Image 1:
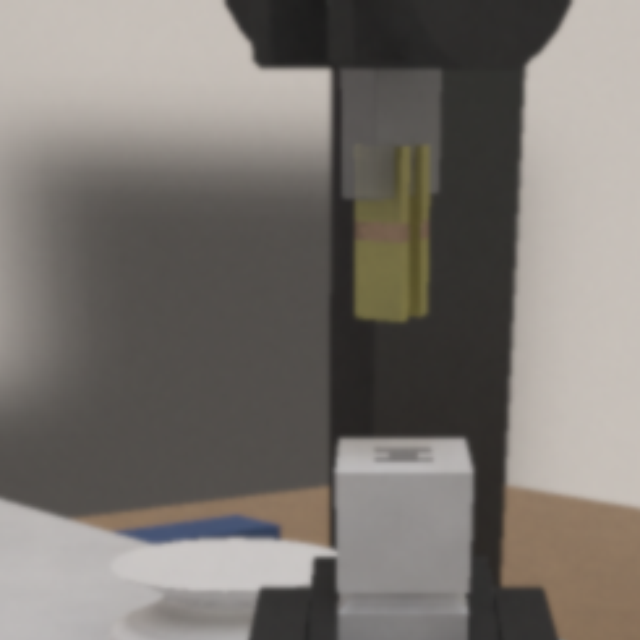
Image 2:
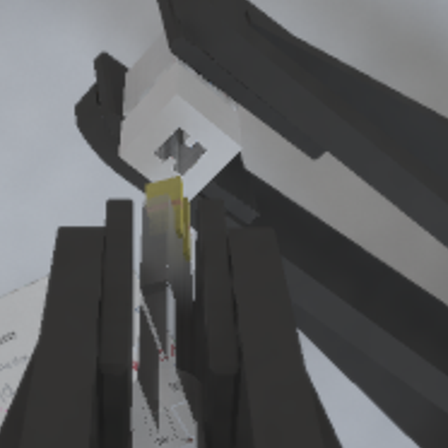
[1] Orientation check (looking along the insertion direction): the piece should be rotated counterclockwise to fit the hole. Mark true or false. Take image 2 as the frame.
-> True
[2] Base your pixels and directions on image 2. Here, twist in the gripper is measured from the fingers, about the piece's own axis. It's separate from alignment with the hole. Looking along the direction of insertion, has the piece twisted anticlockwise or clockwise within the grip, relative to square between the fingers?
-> anticlockwise
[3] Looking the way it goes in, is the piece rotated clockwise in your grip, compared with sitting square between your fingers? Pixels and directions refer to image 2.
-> No
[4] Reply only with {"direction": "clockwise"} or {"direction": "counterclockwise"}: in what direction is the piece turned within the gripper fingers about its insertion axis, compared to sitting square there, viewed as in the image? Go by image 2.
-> {"direction": "counterclockwise"}
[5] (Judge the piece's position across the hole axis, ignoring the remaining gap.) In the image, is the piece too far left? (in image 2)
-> Yes
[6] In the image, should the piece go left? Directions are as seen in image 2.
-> No
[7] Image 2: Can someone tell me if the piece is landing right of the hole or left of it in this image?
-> It's landing left of it.
